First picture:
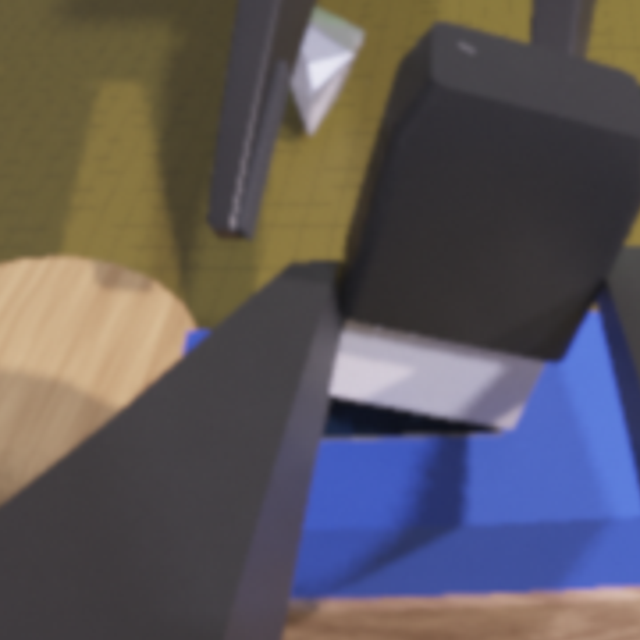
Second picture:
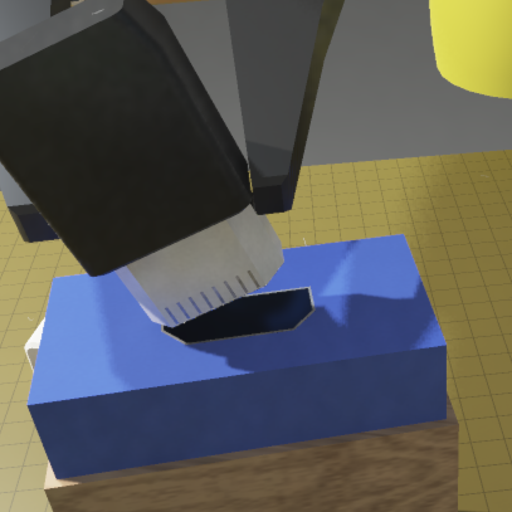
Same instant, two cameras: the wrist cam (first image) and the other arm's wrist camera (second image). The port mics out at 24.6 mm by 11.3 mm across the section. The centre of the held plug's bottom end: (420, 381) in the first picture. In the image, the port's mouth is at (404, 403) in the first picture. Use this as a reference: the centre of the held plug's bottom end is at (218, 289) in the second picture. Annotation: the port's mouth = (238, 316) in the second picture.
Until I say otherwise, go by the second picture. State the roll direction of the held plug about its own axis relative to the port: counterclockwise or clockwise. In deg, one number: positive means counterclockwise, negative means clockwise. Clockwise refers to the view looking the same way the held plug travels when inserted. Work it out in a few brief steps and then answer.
Across its lower end, its midline runs from (153, 318) to (284, 259)
Matched to the port, that would run from (153, 318) to (284, 259)
So it's rolled about 0°
Answer: 0
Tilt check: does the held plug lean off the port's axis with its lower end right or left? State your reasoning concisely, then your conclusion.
Lower end at (218, 289)
30 mm back along its center line: (114, 133)
If it were straight, that would be at (184, 114)
The difference has a component of 73.0 px left
At about 7.22 px/mm, that's 73.0 / 7.22 = 10.1 mm
Its tail end leans asin(10.1 / 30) = 20° that way, so its lower end points right
Answer: right
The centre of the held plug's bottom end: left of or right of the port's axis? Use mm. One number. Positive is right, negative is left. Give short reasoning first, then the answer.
Lower end at (218, 289), port at (238, 316)
Gap along the axis ≈ 5.2 mm
Pushed straight in, it lands at (223, 315)
Its miss has a component of 14.8 px left
Scale that way ≈ 6.08 px/mm
Offset = 14.8 / 6.08 = 2.4 mm
Answer: -2.4
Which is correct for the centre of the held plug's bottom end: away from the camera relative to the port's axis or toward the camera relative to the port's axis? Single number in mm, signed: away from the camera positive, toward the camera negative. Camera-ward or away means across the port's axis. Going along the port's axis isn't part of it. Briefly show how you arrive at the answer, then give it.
The second picture: lower end at (218, 289), port at (238, 316)
The first picture: lower end at (420, 381), port at (404, 403)
Let g be the gap along the axis, d the offset away from the second picture's camera, and s the offset to the right in the second picture
s ≈ -2.4 mm
In the second picture it looks 4.9 mm out along the axis: 0.82 g + 0.57 d + 0.01 s = 4.9
In the first picture it looks 2.6 mm out along the axis: 0.68 g - 0.74 d + 0.04 s = 2.6
Solving: g = 5.2 mm, d = 1.1 mm
Answer: +1.1
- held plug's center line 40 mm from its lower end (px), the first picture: (523, 122)
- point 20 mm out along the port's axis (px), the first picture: (389, 289)
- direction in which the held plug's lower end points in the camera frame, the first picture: [-0.29, 0.72, 0.63]
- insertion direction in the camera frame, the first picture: [0.05, 0.75, 0.66]
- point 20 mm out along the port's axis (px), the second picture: (219, 209)
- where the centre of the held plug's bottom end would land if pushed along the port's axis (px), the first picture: (423, 408)
